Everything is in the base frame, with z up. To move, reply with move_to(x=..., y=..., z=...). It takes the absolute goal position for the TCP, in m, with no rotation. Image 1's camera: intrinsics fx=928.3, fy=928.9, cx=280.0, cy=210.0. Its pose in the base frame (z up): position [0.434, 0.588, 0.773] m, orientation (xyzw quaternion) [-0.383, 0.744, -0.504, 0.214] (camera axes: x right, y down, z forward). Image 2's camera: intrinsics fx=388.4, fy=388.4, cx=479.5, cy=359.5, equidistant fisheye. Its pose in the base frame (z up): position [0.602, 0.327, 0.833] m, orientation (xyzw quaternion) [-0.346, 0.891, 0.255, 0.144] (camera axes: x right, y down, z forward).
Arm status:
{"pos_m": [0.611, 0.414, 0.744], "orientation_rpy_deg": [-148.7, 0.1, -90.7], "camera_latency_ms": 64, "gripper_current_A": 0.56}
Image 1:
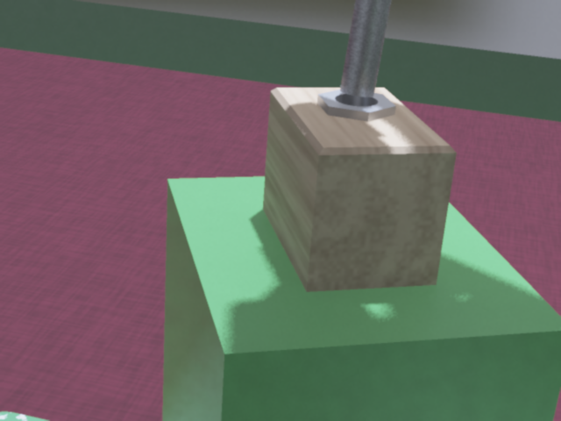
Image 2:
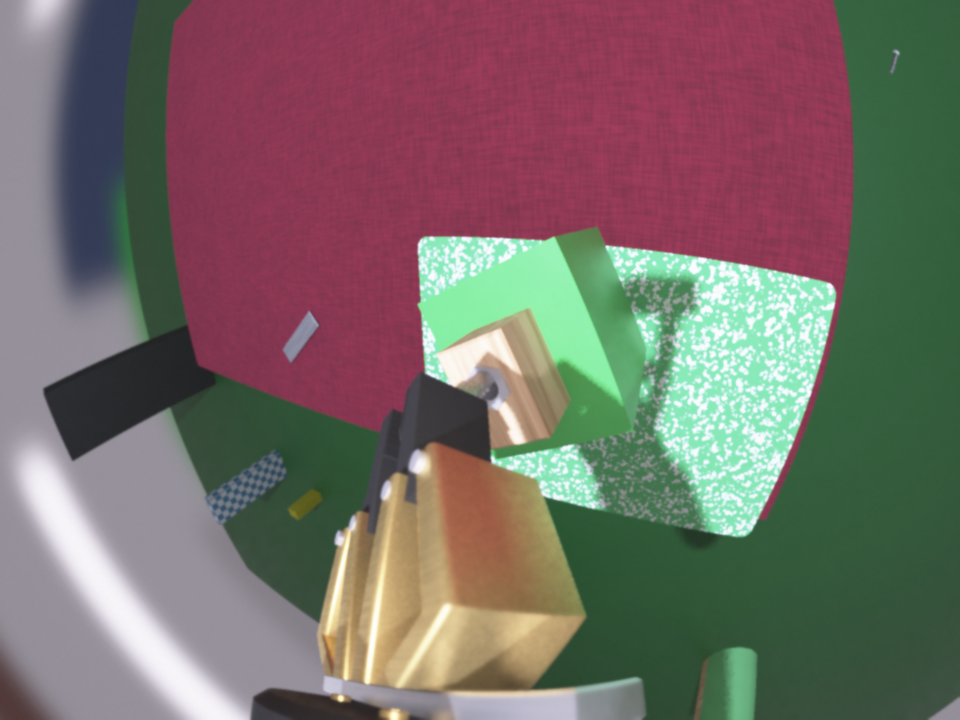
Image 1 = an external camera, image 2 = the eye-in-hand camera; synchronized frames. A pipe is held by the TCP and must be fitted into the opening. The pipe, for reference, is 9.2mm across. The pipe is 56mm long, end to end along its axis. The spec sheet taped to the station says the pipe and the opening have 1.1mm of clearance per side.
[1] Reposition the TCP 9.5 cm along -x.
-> move_to(x=0.516, y=0.414, z=0.744)
